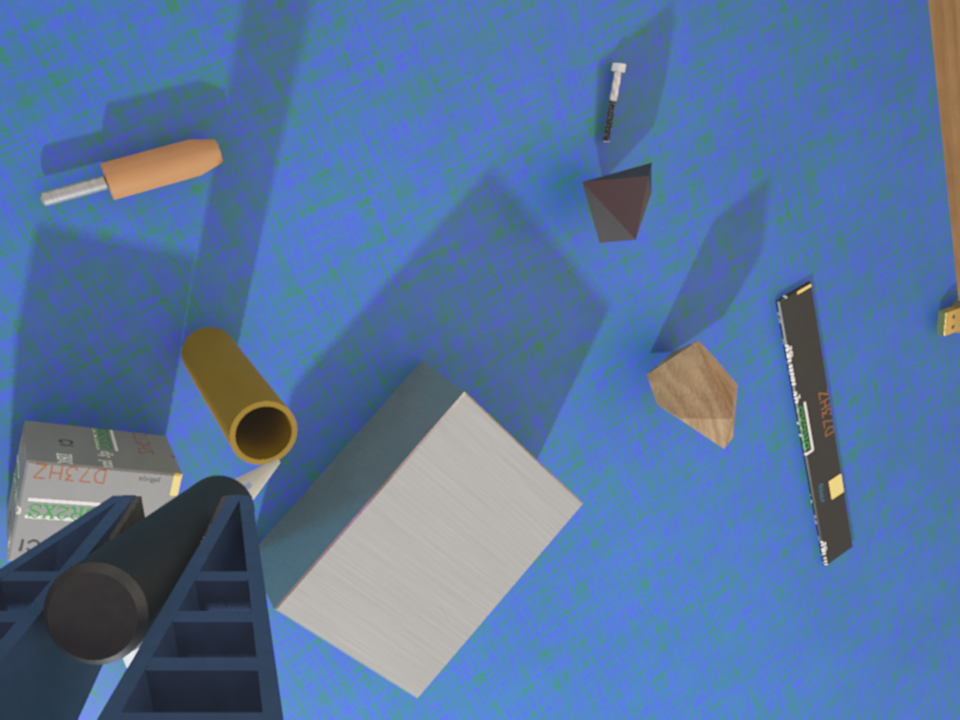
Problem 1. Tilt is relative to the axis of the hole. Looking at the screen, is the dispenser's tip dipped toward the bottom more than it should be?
Yes

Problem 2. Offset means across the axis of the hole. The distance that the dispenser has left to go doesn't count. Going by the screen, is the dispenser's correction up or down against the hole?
The correction is up on the screen.

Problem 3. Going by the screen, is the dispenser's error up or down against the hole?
The error is down on the screen.

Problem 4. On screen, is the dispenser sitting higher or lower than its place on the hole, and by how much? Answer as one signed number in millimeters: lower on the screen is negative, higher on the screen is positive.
-3.7 mm

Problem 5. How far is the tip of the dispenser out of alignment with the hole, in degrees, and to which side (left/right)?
25 degrees, right
